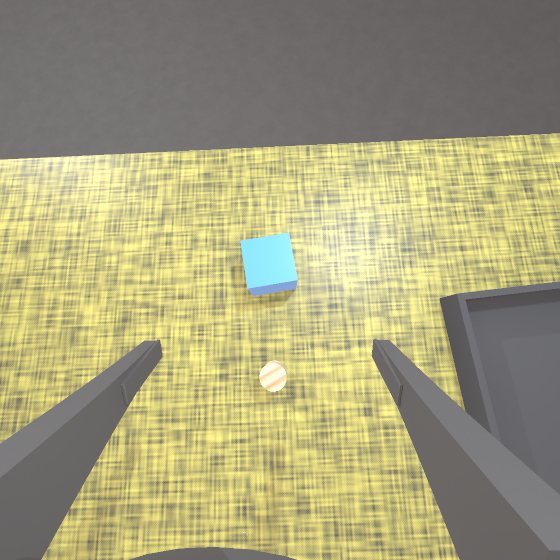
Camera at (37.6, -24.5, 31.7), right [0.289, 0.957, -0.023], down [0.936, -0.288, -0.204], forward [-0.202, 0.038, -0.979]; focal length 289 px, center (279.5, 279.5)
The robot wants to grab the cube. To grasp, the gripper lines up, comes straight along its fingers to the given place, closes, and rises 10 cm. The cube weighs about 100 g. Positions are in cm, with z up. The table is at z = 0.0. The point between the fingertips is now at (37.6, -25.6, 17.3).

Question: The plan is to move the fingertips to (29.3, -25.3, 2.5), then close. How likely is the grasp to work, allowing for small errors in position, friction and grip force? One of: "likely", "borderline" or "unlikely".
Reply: likely

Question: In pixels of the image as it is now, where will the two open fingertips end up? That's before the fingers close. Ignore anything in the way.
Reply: (208, 265) and (305, 264)
